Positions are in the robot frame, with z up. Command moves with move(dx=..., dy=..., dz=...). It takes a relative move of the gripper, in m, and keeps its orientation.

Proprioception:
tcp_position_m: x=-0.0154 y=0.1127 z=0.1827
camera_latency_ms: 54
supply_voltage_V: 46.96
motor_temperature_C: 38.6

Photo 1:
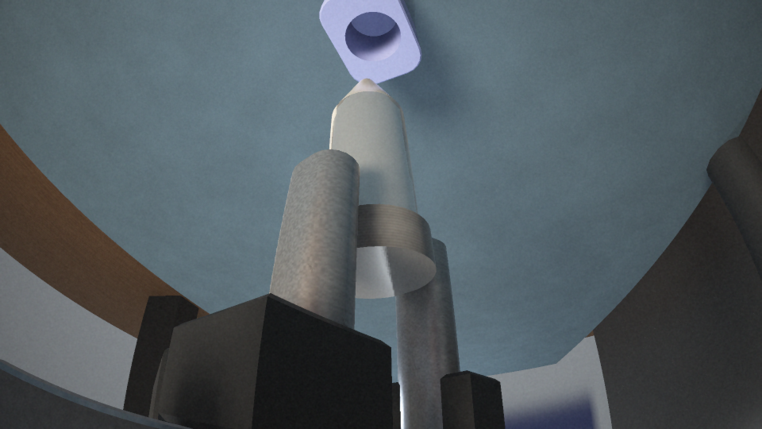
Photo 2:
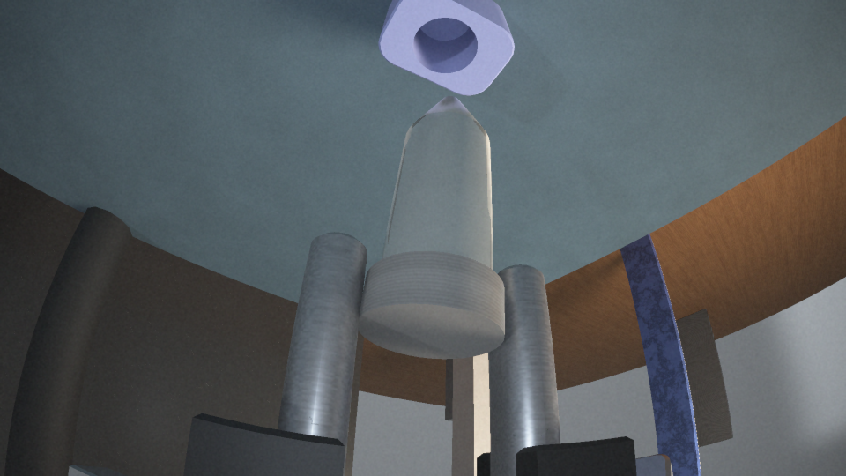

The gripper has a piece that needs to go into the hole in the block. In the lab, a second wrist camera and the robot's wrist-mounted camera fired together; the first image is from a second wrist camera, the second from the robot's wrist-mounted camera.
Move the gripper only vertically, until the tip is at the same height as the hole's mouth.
move(dx=0.0000, dy=0.0000, dz=-0.0434)
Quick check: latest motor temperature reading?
38.6 C
